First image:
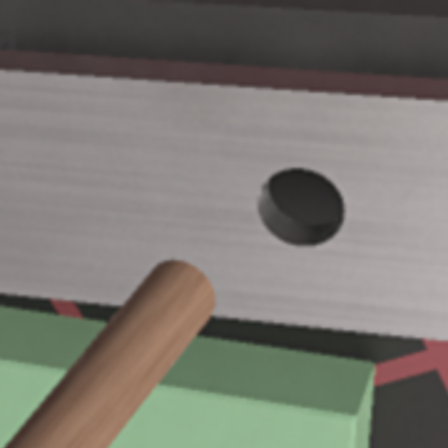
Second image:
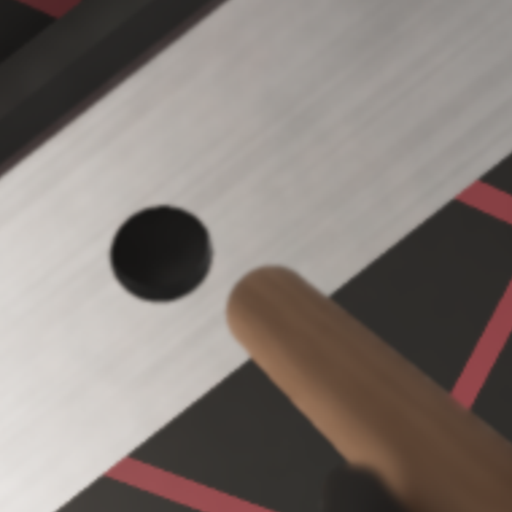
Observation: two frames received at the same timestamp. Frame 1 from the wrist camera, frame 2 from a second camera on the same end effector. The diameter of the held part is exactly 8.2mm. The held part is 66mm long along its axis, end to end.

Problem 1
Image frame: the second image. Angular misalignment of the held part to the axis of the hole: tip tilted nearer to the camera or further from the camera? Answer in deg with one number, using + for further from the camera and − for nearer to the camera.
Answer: +4
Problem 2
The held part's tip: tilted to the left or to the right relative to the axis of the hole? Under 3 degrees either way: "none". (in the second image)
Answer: left
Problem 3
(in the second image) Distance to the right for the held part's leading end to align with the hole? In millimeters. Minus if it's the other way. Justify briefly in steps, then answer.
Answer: Tip at [269, 309], hole at [161, 254]
Gap along the axis ≈ 24.1 mm
Pushed straight in, it lands at [239, 227]
Its miss has a component of 81.9 px to the right
Scale that way ≈ 9.81 px/mm
Offset = 81.9 / 9.81 = 8.3 mm
Answer: -8.3
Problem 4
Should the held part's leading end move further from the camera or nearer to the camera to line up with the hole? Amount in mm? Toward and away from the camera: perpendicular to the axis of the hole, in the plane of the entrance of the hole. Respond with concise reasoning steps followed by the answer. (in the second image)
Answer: The second image: tip at [269, 309], hole at [161, 254]
The first image: tip at [181, 292], hole at [300, 208]
Let g be the gap along the axis, d the offset away from the second image's camera, and s the offset to the right in the second image
s ≈ 8.4 mm
In the second image it looks 7.0 mm out along the axis: 0.33 g + 0.94 d - 0.07 s = 7.0
In the first image it looks 13.2 mm out along the axis: 0.55 g - 0.84 d - 0.03 s = 13.2
Solving: g = 23.9 mm, d = -0.3 mm
Answer: further, 0.3 mm
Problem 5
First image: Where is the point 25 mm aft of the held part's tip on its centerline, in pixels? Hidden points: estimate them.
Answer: [77, 421]
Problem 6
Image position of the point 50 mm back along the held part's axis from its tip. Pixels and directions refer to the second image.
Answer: [473, 497]
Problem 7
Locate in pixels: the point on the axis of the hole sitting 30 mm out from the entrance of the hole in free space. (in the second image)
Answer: [187, 366]
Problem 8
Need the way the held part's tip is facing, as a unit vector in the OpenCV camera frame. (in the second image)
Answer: [-0.35, -0.15, 0.93]
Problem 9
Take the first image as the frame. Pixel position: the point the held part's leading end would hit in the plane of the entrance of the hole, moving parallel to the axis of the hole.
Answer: [235, 181]
